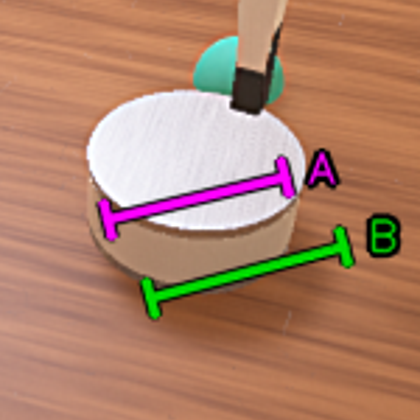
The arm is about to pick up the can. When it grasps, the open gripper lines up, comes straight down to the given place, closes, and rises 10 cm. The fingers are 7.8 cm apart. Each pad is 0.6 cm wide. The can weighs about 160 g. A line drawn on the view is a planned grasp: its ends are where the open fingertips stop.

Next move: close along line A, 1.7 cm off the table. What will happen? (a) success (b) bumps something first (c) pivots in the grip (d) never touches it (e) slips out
b
